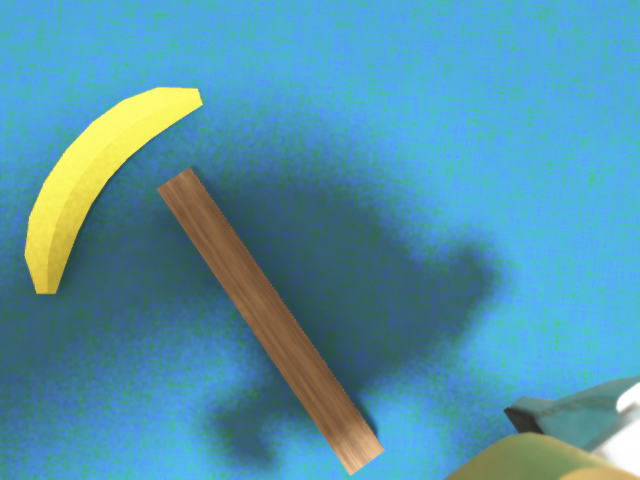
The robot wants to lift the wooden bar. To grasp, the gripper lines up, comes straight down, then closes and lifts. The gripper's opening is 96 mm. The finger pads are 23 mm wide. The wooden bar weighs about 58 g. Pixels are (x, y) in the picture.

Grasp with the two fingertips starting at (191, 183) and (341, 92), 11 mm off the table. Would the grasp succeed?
No.
